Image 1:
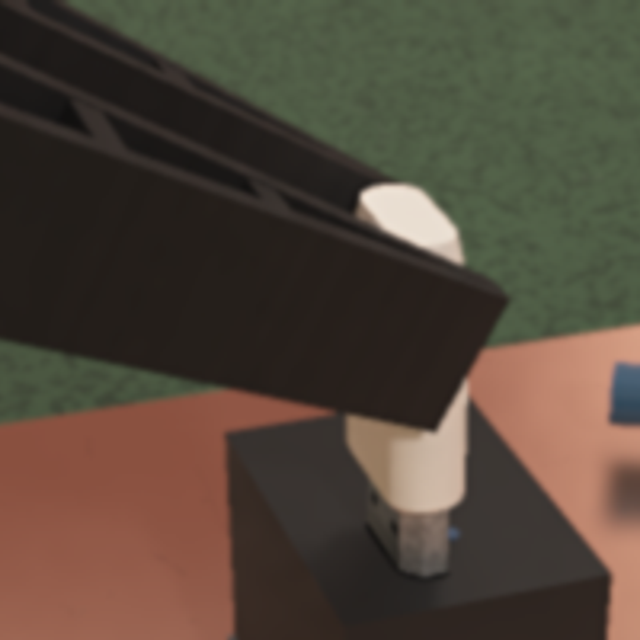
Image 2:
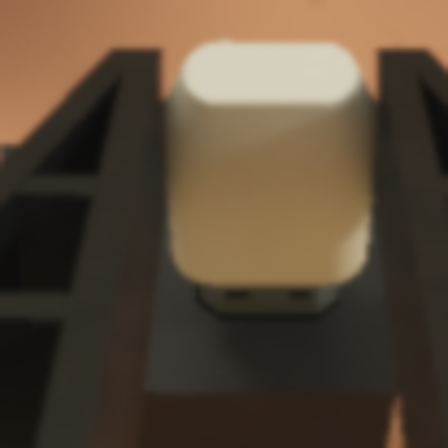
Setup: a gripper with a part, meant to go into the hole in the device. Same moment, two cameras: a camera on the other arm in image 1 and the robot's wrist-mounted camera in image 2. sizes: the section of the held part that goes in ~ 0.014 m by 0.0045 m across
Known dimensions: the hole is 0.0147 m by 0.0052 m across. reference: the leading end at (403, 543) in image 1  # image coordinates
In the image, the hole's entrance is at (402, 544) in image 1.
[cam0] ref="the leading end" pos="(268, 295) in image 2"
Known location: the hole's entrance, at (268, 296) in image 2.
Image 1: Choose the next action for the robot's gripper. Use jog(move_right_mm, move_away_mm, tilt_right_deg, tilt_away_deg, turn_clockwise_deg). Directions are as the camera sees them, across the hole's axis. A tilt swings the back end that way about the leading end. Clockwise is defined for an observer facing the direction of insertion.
jog(-0.1, 0.1, 0, 0, 0)
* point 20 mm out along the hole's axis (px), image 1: (404, 378)
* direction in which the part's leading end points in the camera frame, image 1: [-0.03, 0.79, 0.62]
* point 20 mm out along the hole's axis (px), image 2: (268, 190)
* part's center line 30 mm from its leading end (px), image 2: (270, 125)
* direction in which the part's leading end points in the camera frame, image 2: [0.00, 0.70, 0.71]
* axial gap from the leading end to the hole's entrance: 0.2 mm
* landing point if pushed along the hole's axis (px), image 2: (268, 296)
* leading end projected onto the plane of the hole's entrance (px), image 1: (403, 544)
